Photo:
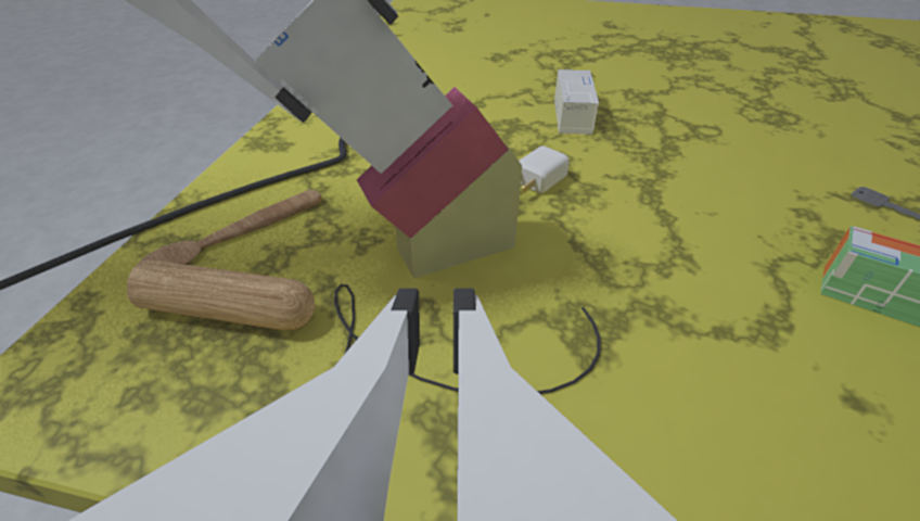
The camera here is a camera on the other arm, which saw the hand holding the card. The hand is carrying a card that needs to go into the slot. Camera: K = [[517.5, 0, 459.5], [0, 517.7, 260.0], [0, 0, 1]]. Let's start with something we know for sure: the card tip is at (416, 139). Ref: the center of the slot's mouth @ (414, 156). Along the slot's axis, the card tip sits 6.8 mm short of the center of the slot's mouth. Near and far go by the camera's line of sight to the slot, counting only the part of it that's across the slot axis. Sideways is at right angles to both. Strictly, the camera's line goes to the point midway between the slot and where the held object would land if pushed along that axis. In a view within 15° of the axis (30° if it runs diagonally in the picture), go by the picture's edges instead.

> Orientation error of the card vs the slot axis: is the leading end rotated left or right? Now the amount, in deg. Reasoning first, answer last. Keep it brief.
Leading end at (416, 139)
50 mm back along its center line: (354, 75)
If it were straight, that would be at (355, 75)
The difference has a component of 0.3 px left
At about 2.1 px/mm, that's 0.3 / 2.1 = 0.1 mm
Its rear end leans asin(0.1 / 50) = 0° that way
Answer: 0°
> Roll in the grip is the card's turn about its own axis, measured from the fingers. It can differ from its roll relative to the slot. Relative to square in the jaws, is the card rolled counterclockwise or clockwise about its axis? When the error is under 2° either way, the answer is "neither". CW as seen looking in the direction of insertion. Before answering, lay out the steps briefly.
Across its leading end, its midline runs from (382, 171) to (450, 107)
Square in the fingers, that would run from (382, 171) to (450, 107)
So it's rolled about 0°
Answer: neither
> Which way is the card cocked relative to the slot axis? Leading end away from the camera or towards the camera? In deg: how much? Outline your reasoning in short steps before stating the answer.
Leading end at (416, 139)
50 mm back along its center line: (354, 75)
If it were straight, that would be at (355, 75)
The difference has a component of 0.6 px away from the camera
At about 0.94 px/mm, that's 0.6 / 0.94 = 0.6 mm
Its rear end leans asin(0.6 / 50) = 1° that way, so its leading end points towards the camera
Answer: Towards, 1°
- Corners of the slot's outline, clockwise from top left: (379, 187), (449, 121), (451, 123), (380, 189)
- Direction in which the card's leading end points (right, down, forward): [0.53, 0.45, 0.71]
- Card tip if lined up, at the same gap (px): (407, 148)
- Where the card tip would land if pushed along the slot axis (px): (423, 147)
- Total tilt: 1°
